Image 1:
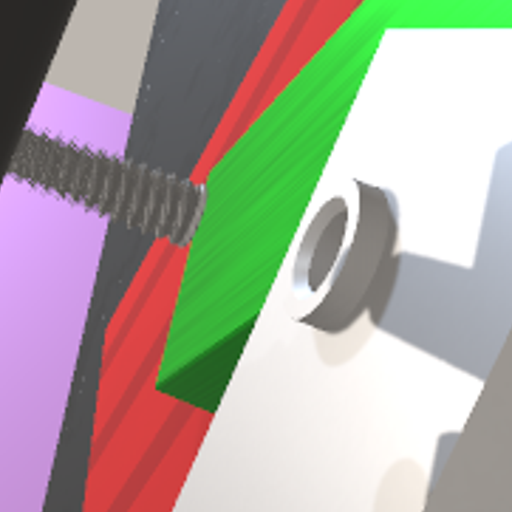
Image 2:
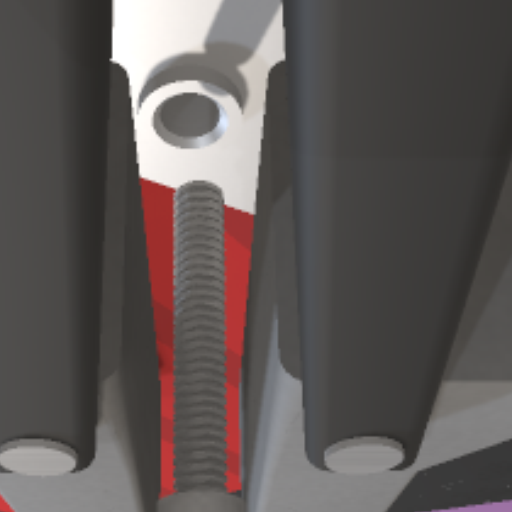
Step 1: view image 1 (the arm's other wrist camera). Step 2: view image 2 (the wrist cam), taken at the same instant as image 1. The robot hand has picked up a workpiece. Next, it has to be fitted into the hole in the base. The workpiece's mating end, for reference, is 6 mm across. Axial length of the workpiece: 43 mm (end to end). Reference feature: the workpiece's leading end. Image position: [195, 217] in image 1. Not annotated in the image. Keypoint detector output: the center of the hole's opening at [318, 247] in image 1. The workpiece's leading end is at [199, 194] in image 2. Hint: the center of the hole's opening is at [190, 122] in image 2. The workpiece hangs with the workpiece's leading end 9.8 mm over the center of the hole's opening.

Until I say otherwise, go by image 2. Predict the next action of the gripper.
Tilt the workpiece's tail end 3 degrees closer to the camera, pivoting on its tip. Shift the workpiece 1.0 mm left and 1.1 mm closer to the camera. Then slide it straight in.

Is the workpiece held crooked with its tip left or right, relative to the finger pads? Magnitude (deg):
0 degrees
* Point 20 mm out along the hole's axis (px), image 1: [87, 159]
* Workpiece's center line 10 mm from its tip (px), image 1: [81, 175]
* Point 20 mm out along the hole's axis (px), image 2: [190, 262]
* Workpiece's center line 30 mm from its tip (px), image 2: [200, 433]
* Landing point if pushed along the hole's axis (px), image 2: [198, 128]
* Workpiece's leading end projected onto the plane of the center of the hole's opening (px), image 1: [310, 261]
